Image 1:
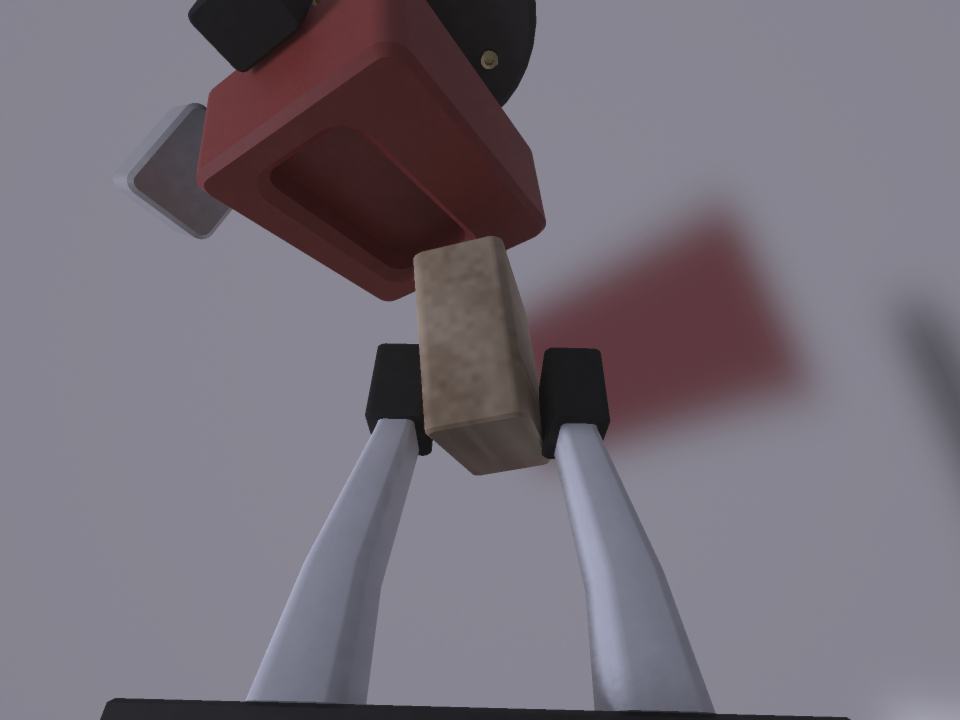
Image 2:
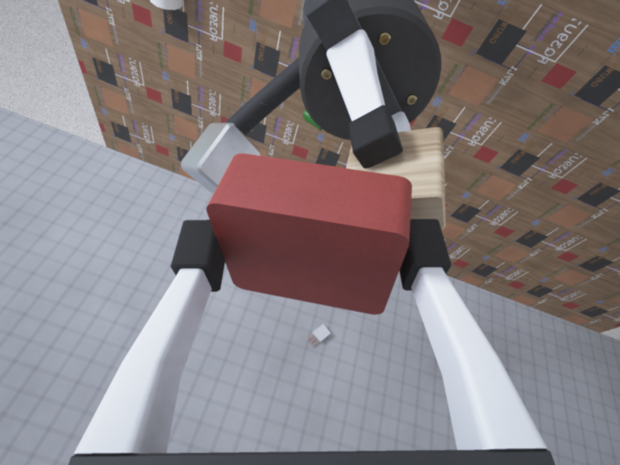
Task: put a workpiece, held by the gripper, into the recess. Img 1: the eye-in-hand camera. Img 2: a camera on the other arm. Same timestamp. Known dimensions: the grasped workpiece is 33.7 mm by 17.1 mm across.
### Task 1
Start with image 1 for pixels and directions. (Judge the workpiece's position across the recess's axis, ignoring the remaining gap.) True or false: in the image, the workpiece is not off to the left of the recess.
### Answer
True

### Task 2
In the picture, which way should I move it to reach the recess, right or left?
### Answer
left

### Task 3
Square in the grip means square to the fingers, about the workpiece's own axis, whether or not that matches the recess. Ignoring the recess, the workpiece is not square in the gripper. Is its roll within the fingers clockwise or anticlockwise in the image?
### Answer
Anticlockwise

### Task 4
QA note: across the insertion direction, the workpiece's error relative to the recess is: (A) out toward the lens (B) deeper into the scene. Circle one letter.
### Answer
B

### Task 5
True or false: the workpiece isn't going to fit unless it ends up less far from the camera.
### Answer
True

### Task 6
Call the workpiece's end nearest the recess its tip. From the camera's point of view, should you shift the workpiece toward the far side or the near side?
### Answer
The near side

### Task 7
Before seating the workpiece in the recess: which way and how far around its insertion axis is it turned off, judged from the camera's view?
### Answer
clockwise 18°

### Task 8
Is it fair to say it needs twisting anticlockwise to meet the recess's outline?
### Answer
Yes

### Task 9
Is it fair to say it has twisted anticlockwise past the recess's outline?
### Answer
No
